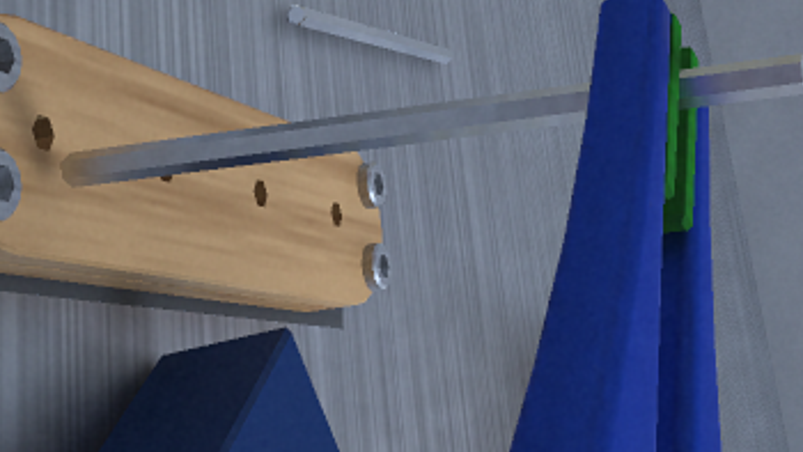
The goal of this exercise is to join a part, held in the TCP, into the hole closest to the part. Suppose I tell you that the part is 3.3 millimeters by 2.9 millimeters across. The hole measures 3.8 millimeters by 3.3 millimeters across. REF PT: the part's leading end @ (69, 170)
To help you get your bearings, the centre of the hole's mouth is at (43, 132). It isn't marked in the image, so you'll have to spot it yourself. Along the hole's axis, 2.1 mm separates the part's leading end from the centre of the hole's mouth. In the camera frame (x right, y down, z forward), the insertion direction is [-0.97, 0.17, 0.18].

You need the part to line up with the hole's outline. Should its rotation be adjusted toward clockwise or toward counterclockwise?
It should be adjusted toward counterclockwise.

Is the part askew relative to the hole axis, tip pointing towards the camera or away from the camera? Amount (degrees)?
Away, 5°

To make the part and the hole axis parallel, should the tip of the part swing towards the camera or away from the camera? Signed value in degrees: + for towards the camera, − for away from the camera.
5
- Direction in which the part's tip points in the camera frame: [-0.95, 0.15, 0.27]
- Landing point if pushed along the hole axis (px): (49, 173)
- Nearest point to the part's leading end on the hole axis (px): (63, 129)
